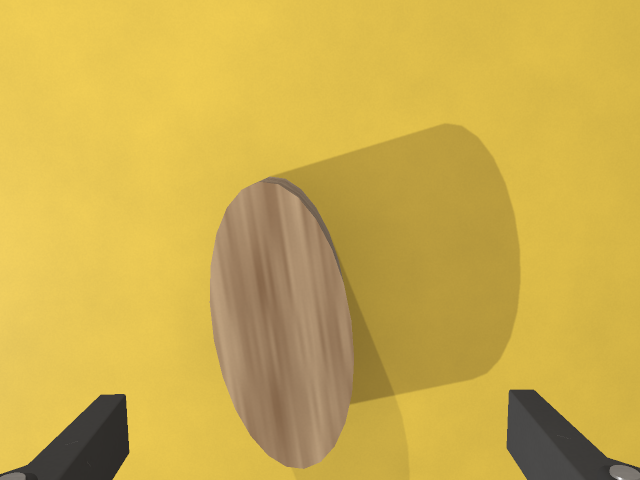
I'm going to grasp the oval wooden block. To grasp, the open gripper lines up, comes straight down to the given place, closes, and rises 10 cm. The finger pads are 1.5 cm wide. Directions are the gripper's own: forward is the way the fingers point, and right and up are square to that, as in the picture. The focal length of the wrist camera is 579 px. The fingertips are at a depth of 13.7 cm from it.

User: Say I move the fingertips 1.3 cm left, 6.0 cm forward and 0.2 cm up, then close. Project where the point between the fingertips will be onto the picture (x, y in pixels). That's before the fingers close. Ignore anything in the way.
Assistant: (278, 333)

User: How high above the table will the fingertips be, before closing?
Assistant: 4.9 cm

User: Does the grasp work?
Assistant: No.

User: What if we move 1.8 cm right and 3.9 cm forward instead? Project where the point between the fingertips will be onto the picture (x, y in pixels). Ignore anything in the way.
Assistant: (376, 362)
